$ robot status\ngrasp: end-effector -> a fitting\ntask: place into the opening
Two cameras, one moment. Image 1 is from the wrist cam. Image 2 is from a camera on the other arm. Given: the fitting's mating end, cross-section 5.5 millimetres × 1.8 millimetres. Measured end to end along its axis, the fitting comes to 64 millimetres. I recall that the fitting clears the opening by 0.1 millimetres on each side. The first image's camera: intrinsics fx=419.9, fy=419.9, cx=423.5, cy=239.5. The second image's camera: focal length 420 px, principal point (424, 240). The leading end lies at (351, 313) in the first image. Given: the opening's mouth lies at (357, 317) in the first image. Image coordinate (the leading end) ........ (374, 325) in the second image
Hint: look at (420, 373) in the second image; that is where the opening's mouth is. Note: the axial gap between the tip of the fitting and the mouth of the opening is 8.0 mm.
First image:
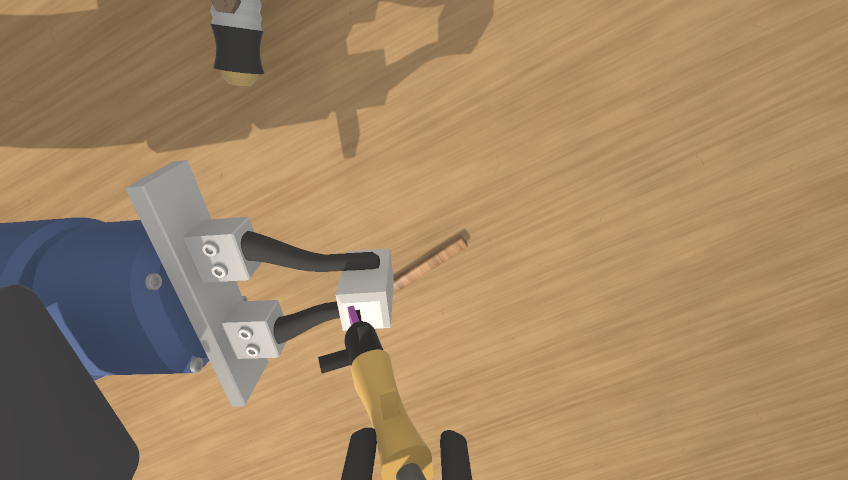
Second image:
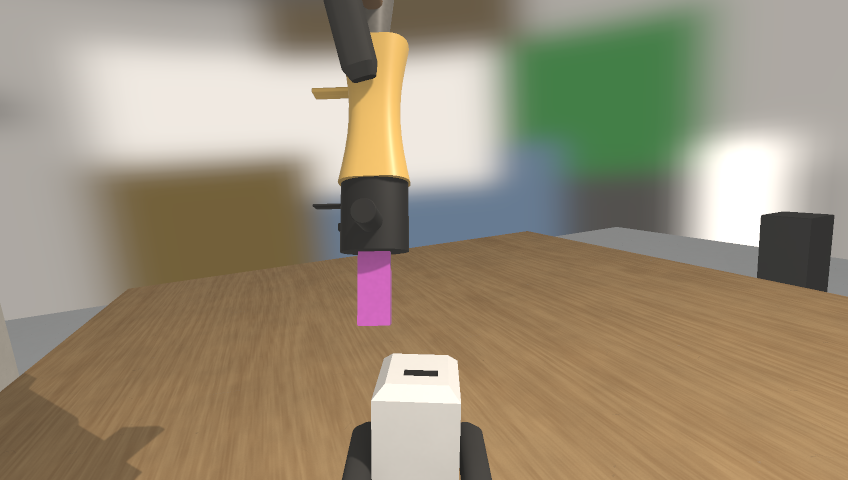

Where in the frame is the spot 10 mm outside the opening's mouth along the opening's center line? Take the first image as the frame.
(353, 340)
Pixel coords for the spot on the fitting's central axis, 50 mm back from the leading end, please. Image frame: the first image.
(406, 469)
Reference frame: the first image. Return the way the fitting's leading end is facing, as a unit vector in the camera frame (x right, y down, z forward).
[-0.34, -0.40, 0.85]
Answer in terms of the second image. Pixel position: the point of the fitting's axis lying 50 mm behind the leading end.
(374, 51)
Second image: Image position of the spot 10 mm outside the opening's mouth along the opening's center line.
(421, 315)
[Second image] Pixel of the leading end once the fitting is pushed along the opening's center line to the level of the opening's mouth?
(374, 370)
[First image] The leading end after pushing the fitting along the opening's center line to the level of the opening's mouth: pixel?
(355, 296)
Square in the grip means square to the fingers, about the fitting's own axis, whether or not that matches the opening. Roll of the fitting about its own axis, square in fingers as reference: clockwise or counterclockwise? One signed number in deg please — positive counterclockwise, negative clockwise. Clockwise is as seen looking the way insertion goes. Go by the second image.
7
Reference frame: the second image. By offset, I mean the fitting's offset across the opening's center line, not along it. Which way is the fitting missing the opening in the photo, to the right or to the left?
It's missing it to the left.
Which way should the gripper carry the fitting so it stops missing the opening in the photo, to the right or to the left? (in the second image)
It should carry it to the right.
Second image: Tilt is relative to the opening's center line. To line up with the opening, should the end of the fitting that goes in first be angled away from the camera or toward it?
away
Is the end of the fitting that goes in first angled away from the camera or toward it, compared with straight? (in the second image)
toward
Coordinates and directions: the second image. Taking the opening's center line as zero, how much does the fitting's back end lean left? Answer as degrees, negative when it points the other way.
1
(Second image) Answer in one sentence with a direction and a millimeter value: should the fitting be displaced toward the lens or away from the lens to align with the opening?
It should be displaced 1.1 mm toward the lens.
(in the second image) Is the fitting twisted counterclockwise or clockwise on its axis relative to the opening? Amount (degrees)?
0 degrees
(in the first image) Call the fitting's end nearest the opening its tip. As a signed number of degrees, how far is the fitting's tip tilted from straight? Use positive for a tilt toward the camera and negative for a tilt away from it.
-8°
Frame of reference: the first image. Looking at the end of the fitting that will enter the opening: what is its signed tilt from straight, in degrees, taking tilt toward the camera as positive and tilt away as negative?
-8°
